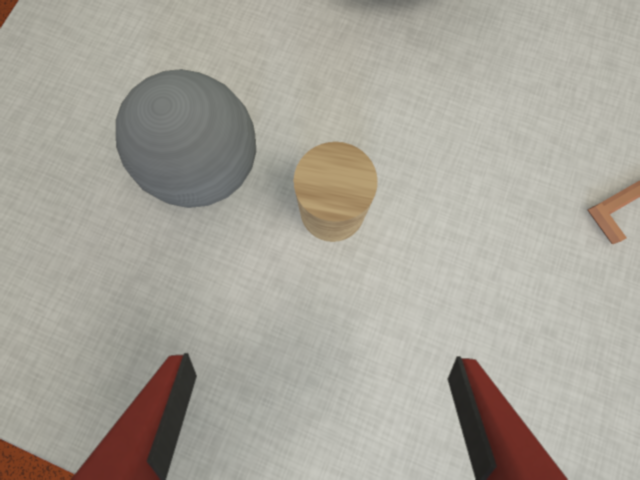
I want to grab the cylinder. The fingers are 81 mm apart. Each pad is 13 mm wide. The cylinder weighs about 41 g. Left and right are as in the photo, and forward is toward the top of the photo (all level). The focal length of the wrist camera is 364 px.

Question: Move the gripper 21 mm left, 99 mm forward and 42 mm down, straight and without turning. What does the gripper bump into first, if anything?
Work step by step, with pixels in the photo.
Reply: Path of the gripper's tip: (321, 365) to (277, 135)
Height above the table: 101 mm to 60 mm
After 98 mm, a finger hits the ball at (185, 161).
Answer: The ball

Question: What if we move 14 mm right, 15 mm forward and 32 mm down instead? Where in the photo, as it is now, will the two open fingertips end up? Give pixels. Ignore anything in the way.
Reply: (257, 313) and (456, 315)

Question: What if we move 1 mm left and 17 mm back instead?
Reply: (185, 422) and (450, 425)

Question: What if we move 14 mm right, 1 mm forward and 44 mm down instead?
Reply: (260, 346) and (447, 349)
